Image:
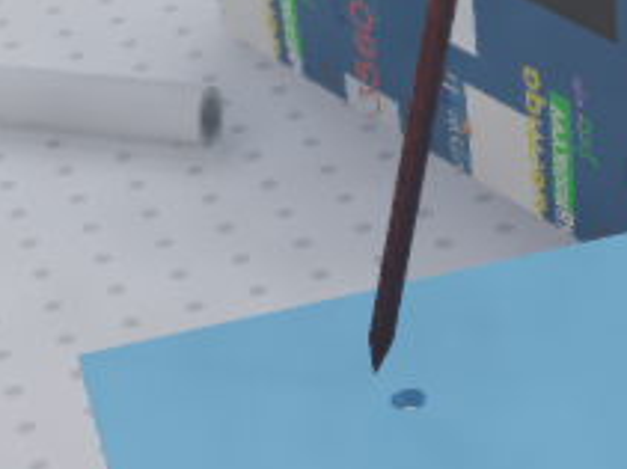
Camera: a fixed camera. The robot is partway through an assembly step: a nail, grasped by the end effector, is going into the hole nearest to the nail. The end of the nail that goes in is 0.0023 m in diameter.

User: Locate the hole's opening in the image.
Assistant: (408, 399)
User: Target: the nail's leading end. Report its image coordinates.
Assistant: (374, 372)
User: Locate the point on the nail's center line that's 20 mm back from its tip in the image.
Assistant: (412, 166)
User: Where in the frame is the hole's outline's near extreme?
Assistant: (409, 410)
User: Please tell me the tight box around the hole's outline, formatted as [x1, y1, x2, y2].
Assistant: [390, 388, 426, 410]
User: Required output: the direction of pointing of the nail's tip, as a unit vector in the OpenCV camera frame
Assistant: [-0.15, 0.75, 0.64]
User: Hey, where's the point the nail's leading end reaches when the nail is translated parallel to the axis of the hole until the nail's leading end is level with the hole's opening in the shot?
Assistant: (376, 387)
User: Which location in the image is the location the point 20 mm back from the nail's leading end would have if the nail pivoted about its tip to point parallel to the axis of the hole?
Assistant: (350, 169)
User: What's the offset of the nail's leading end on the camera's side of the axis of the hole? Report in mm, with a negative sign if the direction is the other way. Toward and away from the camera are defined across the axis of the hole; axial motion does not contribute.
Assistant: -2.3
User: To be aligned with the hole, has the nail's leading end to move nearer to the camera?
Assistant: yes
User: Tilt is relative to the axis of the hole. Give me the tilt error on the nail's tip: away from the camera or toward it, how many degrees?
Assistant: Toward the camera, 2°
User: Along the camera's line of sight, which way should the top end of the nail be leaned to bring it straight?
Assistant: Toward the camera
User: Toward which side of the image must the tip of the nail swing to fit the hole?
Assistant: Right
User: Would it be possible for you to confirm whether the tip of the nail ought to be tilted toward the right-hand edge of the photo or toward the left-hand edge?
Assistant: It ought to be tilted toward the right-hand edge.
